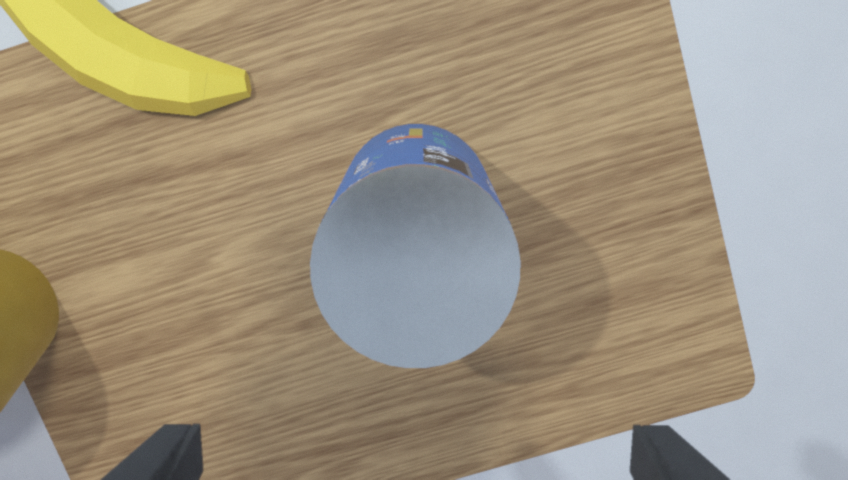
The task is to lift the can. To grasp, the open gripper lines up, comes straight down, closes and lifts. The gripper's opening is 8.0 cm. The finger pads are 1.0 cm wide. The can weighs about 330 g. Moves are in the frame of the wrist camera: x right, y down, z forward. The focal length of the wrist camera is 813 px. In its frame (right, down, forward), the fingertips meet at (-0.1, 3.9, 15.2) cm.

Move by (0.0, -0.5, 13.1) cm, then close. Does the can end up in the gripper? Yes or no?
No

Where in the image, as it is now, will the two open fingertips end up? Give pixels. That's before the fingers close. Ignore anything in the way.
(304, 336) and (534, 337)
